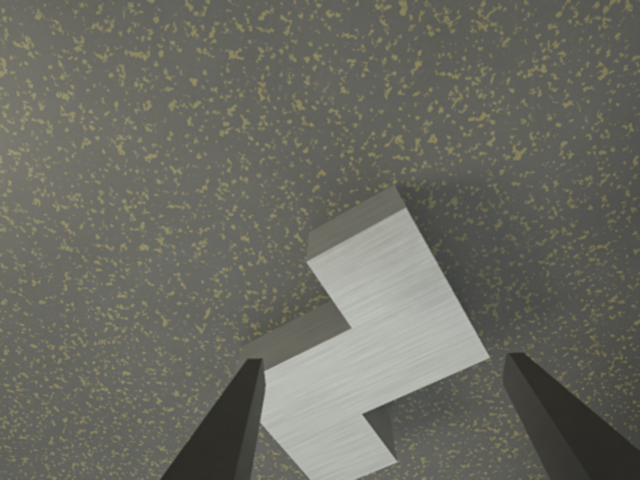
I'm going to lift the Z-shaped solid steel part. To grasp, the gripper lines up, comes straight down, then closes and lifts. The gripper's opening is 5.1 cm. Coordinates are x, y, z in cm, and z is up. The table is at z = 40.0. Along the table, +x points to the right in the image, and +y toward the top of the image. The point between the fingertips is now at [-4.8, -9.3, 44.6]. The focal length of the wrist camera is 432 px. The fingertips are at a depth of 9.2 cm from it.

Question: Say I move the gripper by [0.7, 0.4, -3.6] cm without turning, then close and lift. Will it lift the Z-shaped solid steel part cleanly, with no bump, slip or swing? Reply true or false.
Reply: false
